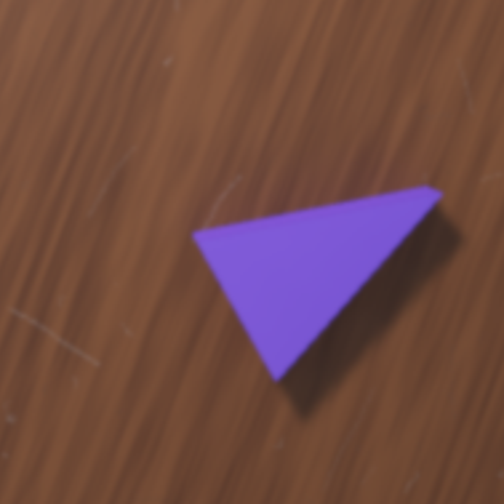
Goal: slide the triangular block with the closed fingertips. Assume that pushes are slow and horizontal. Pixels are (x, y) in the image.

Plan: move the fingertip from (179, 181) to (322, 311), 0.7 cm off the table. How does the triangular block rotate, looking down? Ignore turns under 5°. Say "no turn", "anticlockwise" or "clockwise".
anticlockwise
